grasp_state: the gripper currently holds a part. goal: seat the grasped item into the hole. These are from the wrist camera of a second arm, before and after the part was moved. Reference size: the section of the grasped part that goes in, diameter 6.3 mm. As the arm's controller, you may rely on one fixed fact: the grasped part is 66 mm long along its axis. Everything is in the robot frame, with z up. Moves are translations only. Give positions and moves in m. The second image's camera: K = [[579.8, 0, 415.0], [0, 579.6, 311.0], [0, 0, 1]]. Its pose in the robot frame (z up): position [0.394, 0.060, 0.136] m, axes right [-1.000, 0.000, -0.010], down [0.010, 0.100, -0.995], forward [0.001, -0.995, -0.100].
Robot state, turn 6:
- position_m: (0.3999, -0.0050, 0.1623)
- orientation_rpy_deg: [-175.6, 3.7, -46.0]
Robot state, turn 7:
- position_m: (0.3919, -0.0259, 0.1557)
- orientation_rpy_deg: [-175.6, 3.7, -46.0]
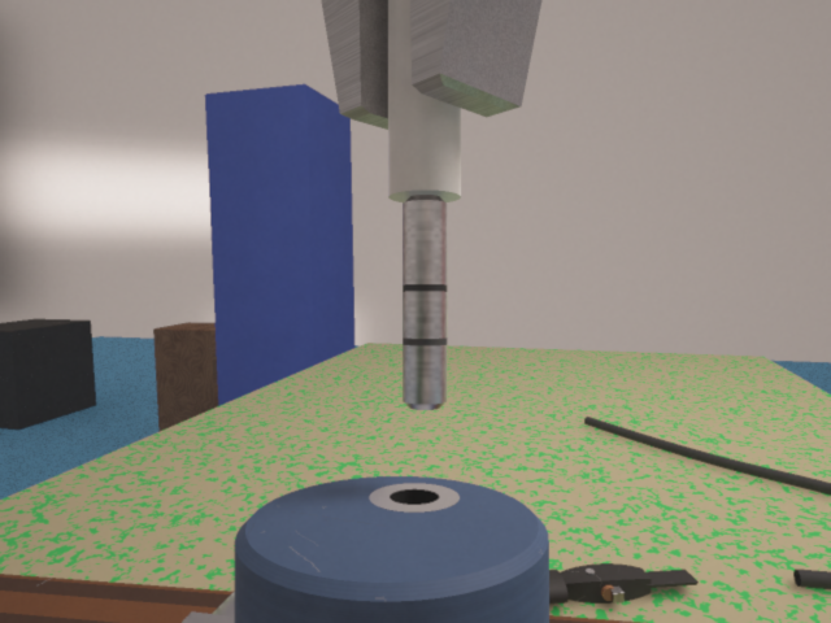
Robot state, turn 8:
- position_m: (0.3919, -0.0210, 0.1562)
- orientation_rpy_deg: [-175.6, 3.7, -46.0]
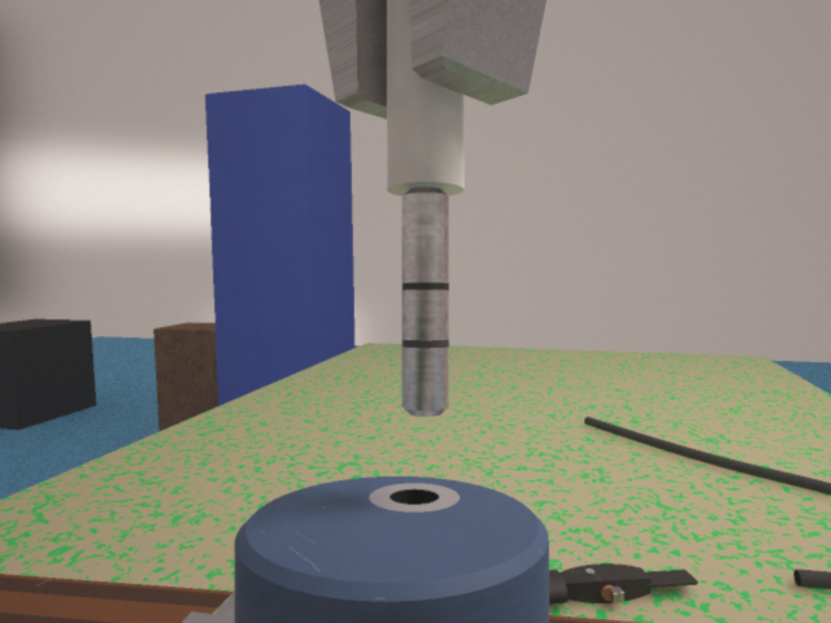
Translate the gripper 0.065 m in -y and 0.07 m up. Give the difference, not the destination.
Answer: (0.0000, -0.0650, 0.0700)
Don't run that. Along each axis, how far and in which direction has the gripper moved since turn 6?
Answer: (-0.0080, -0.0160, -0.0061)
